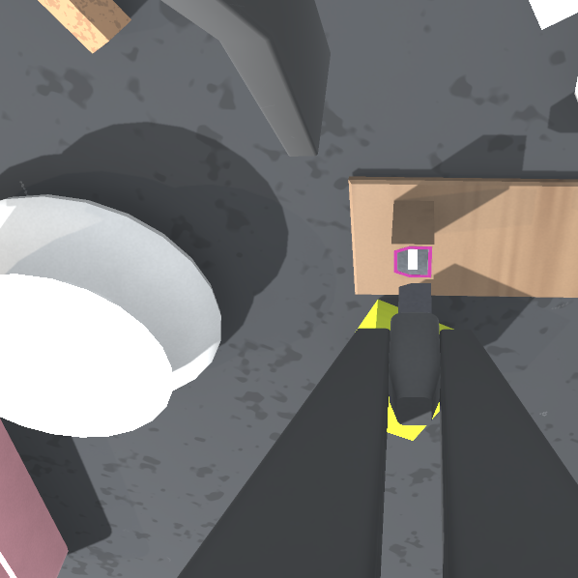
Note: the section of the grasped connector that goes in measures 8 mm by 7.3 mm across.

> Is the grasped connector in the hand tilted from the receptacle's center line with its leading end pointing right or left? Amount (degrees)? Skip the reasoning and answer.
0 deg
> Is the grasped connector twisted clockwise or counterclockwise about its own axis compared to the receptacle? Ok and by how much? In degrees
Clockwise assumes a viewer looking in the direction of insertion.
0 deg
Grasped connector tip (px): (414, 295)
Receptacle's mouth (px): (412, 261)
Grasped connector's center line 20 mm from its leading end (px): (414, 360)
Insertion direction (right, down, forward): [0.02, -0.60, 0.80]
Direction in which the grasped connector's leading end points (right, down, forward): [0.01, -0.60, 0.80]
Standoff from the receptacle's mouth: 12 mm
